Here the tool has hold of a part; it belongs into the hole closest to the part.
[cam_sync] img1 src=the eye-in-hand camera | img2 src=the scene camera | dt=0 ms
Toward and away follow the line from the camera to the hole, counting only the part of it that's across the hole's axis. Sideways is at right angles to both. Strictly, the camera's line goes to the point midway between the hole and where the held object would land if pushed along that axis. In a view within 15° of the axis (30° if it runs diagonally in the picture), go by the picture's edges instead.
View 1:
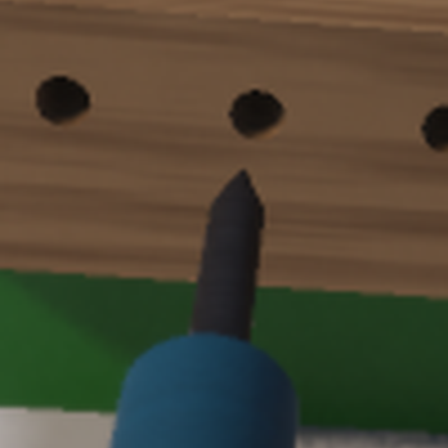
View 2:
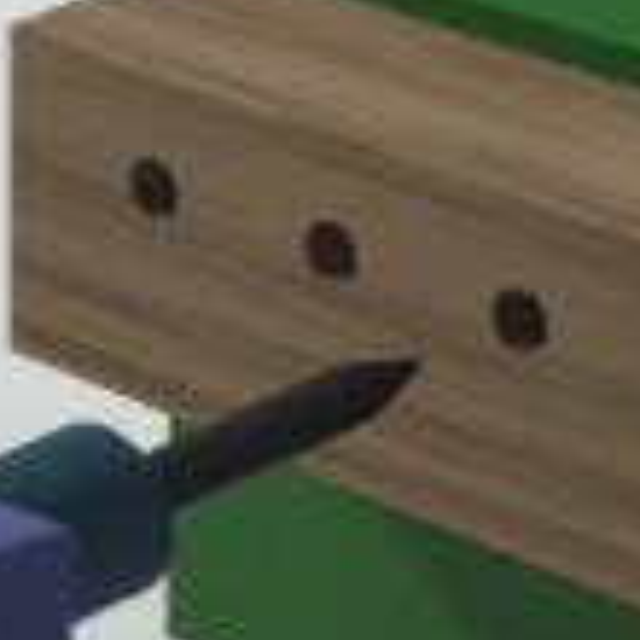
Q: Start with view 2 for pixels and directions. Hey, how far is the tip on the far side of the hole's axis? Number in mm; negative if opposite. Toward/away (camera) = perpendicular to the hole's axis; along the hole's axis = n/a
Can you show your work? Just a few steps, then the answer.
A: View 2: tip at [419, 362], hole at [519, 321]
View 1: tip at [242, 172], hole at [257, 115]
Let g be the gap along the axis, d the offset away from view 2's camera, and s the offset downward in view 2
s ≈ -0.3 mm
In view 2 it looks 6.8 mm out along the axis: 0.69 g + 0.73 d = 6.8
In view 1 it looks -0.5 mm across the axis (right is positive): -0.75 d + 0.66 s = -0.5
Solving: g = 9.4 mm, d = 0.4 mm
Answer: 0.4
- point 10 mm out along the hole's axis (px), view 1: [248, 176]
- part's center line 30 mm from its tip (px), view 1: [208, 415]
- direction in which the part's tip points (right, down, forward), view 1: [0.00, -0.59, 0.80]
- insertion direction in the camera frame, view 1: [0.00, -0.59, 0.80]
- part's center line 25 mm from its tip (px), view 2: [151, 487]
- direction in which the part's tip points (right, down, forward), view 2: [0.76, -0.27, 0.60]
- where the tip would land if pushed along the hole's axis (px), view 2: [513, 319]
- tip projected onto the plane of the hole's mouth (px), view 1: [251, 115]
